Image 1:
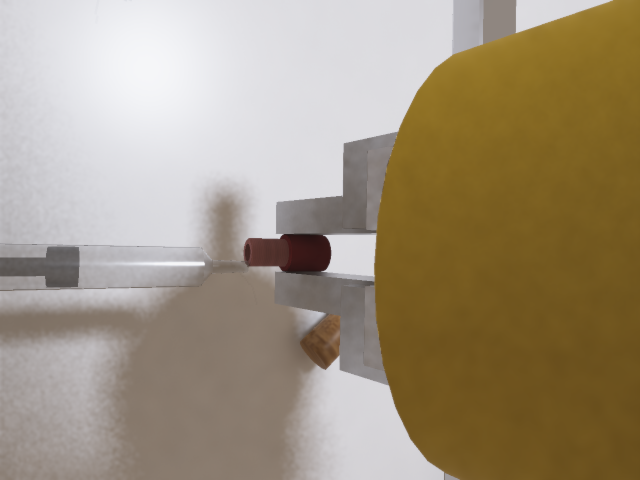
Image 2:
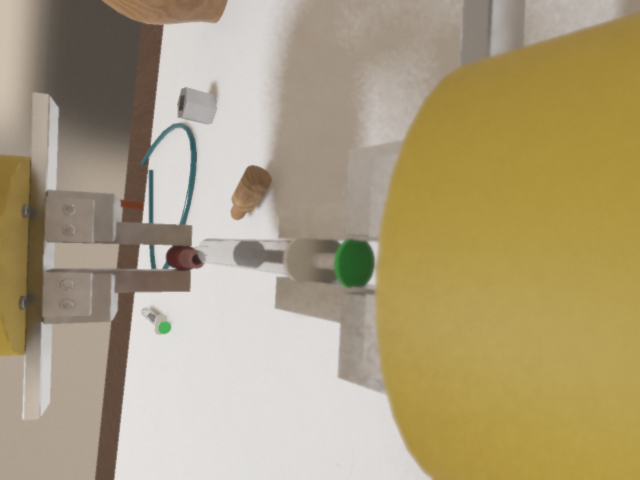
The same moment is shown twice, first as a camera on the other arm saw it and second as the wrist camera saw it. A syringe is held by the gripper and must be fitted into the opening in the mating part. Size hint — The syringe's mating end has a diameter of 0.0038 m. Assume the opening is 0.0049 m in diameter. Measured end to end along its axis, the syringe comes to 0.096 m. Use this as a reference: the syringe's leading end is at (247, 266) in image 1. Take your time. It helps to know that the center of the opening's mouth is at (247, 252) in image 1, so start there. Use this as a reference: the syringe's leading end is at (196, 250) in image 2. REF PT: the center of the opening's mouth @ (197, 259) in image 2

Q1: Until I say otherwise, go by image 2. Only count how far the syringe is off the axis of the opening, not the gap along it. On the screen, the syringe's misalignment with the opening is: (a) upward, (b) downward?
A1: (a) upward
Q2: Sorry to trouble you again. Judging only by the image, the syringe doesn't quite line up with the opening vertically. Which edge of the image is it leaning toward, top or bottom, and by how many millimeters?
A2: Top, 4.0 mm
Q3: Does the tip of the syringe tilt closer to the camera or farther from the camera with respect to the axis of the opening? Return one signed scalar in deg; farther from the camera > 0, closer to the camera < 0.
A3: -1
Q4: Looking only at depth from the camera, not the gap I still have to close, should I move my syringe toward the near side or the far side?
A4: Toward the far side.
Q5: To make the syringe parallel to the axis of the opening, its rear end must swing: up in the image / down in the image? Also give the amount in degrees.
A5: 0 deg
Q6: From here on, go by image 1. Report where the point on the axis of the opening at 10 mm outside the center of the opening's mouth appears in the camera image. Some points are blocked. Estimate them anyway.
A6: (211, 251)
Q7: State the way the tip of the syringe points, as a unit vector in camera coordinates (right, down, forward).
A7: [0.90, 0.02, 0.44]
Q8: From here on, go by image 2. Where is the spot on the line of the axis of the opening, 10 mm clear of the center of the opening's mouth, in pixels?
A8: (207, 260)
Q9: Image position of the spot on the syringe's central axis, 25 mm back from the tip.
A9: (223, 252)
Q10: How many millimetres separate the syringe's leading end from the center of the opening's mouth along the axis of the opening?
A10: 0.2 mm
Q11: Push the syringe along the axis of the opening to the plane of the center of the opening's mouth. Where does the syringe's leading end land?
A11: (196, 250)
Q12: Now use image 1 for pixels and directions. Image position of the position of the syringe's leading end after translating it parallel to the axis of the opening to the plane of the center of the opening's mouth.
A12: (247, 266)
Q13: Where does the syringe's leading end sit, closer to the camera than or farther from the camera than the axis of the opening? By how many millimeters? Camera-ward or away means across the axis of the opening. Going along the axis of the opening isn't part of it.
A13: 0.3 mm closer
